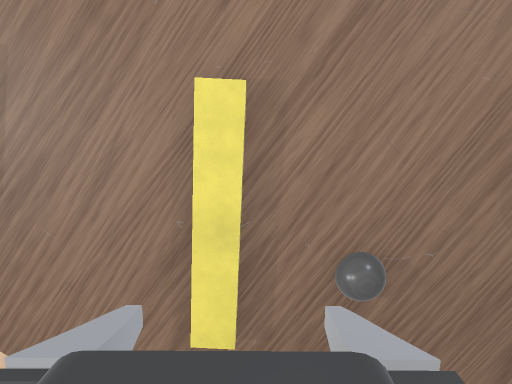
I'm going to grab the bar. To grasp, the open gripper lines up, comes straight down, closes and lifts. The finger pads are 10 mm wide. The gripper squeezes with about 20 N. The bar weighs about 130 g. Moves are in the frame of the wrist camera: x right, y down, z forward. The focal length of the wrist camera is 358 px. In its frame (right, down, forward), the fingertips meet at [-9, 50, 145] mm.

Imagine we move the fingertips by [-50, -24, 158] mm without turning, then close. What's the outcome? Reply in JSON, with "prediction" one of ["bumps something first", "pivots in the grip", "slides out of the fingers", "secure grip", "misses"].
{"prediction": "bumps something first"}

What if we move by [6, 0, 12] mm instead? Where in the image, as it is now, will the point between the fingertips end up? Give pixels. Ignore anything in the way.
[249, 306]

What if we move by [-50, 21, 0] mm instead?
[110, 367]

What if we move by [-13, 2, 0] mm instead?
[201, 321]

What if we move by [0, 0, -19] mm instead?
[230, 333]
